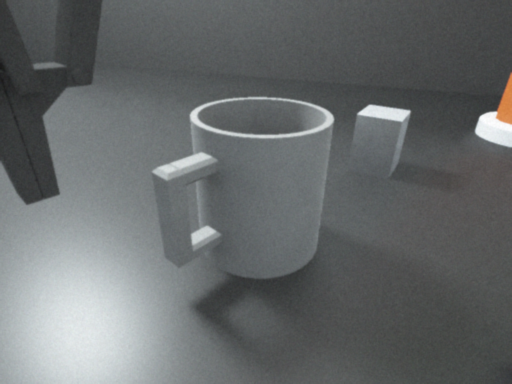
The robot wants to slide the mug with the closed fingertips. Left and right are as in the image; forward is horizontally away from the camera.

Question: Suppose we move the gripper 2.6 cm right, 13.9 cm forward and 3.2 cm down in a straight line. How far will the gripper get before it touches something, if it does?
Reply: All the way
